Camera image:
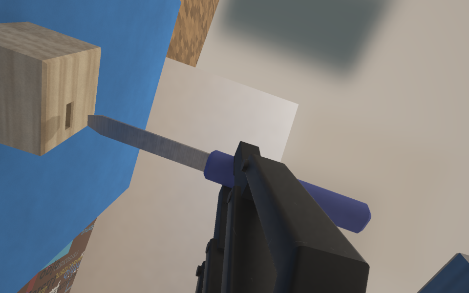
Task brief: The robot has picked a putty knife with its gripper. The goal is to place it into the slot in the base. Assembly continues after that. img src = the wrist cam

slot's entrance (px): (69, 116)
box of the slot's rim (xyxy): [65, 102, 73, 131]
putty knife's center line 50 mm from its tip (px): (174, 151)
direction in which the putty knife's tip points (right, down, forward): [-0.94, -0.34, 0.03]
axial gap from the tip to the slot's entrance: 10.7 mm
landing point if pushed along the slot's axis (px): (68, 113)
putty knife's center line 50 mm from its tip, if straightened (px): (176, 149)

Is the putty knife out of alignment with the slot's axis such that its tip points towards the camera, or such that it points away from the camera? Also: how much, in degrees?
away, 5.9 degrees

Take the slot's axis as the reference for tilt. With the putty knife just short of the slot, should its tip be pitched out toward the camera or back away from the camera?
Out toward the camera

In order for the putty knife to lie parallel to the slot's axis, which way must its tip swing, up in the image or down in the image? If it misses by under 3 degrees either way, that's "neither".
neither

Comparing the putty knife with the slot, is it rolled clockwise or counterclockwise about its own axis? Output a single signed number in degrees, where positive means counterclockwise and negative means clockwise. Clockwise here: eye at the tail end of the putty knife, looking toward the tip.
2.8
